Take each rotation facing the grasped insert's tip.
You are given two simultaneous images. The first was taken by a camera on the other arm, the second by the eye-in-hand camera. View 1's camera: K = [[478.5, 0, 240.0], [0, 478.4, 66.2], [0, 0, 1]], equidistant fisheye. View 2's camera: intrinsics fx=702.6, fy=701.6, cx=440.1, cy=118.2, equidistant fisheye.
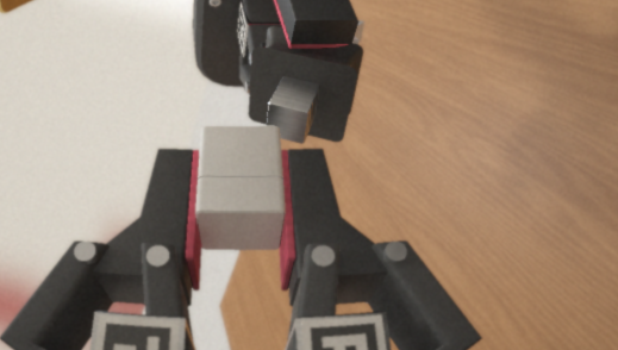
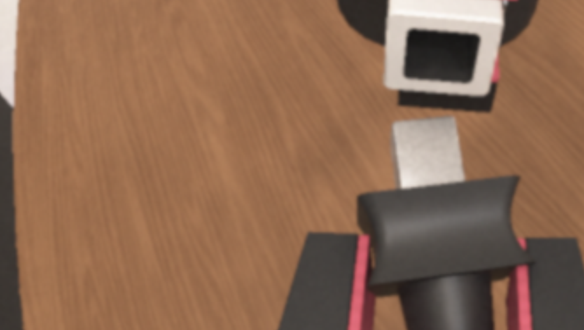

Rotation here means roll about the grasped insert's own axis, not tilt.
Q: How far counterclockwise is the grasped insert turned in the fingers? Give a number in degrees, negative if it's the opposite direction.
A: 6

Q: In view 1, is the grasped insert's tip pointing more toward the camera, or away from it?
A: Toward
